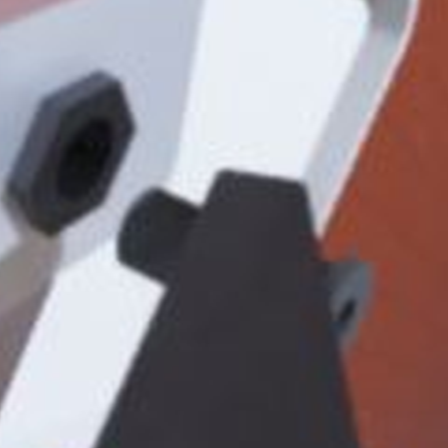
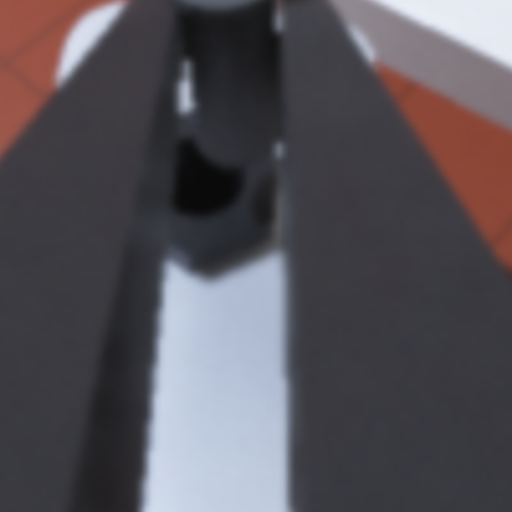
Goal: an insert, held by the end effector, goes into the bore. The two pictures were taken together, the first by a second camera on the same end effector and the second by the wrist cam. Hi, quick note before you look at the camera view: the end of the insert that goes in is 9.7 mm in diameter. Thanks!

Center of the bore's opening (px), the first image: (85, 159)
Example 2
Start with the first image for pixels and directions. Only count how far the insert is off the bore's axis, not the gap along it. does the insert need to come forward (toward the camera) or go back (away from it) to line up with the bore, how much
forward, 2.4 mm
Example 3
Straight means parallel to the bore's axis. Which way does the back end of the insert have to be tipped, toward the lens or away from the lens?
Away from the lens
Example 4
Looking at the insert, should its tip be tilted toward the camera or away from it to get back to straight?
toward
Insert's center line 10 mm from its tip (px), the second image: (233, 62)
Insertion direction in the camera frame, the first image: [-0.85, -0.43, 0.30]
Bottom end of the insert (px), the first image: (142, 227)
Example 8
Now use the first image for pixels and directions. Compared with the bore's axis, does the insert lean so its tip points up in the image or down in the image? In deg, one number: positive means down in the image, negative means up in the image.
2
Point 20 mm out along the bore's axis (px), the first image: (237, 237)
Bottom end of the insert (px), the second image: (239, 127)
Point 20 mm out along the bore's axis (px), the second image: (197, 47)
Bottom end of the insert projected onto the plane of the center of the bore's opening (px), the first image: (79, 194)
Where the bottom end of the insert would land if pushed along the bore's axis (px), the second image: (240, 181)
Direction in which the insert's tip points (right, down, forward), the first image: [-0.86, -0.38, 0.34]
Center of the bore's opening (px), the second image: (200, 175)
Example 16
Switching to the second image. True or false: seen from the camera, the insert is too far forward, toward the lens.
True
